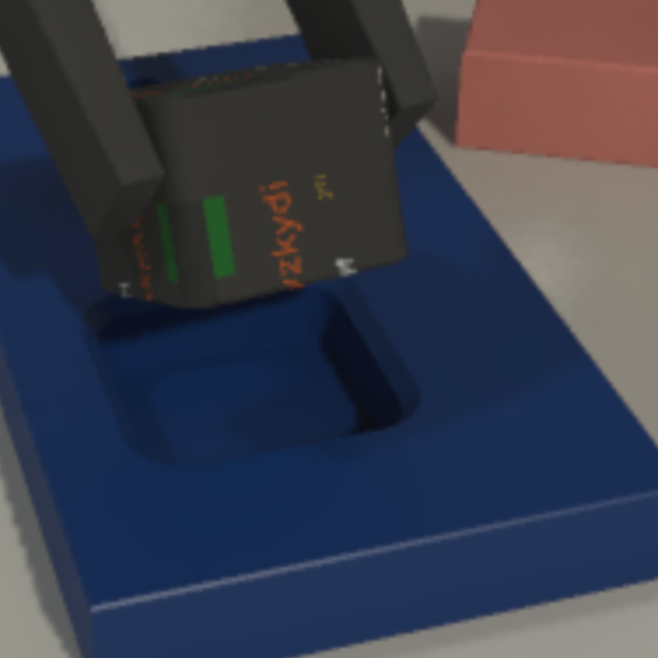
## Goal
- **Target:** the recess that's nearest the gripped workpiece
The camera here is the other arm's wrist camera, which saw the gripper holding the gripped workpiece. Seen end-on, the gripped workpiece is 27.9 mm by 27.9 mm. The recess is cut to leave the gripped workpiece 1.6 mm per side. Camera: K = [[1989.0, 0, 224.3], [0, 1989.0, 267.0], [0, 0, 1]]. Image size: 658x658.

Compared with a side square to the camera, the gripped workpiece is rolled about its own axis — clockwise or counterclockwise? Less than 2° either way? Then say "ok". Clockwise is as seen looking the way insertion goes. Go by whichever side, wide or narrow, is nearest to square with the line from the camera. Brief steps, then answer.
Across its bottom, its midline runs from (145, 300) to (354, 252)
Square to the camera, that would run from (136, 293) to (369, 257)
So it's rolled about 25° counterclockwise
Final answer: counterclockwise

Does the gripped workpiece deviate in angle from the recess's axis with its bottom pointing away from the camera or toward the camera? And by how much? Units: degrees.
toward, 25°

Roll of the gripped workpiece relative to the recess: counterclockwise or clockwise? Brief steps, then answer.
Across its bottom, its midline runs from (145, 300) to (354, 252)
Matched to the recess, that would run from (138, 297) to (364, 254)
So it's rolled about 12° counterclockwise
Final answer: counterclockwise

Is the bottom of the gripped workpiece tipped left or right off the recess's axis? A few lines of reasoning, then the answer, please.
Bottom at (252, 275)
20 mm back along its center line: (225, 101)
If it were straight, that would be at (252, 121)
The difference has a component of 27.5 px left
At about 9.11 px/mm, that's 27.5 / 9.11 = 3.0 mm
Its back end leans asin(3.0 / 20) = 9° that way, so its bottom points right
Final answer: right

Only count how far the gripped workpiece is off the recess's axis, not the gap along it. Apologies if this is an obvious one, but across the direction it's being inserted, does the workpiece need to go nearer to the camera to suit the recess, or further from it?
further

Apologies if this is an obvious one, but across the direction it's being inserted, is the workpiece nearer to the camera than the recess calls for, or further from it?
nearer

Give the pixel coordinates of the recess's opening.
(245, 357)

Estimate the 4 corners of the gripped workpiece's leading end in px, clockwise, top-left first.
(100, 291), (300, 245), (414, 259), (196, 310)

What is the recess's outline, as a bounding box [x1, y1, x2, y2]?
[88, 266, 415, 461]

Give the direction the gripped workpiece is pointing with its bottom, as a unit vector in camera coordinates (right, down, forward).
[0.15, 0.98, 0.15]

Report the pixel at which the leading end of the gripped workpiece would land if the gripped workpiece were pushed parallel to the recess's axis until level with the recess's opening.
(252, 369)
